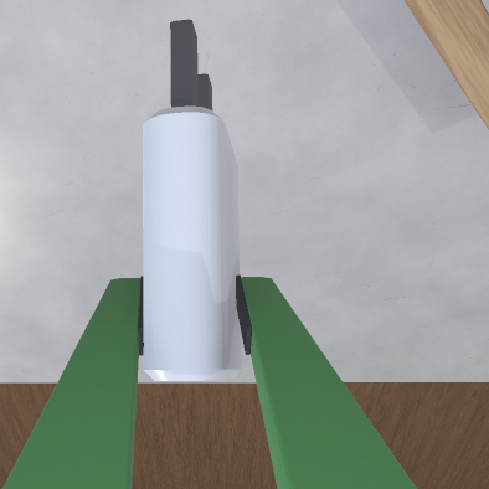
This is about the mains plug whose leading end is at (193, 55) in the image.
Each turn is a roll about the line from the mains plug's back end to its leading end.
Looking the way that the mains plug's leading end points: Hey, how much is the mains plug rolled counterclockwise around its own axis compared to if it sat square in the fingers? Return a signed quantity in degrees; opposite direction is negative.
11.2
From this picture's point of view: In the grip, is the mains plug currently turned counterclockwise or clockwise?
counterclockwise
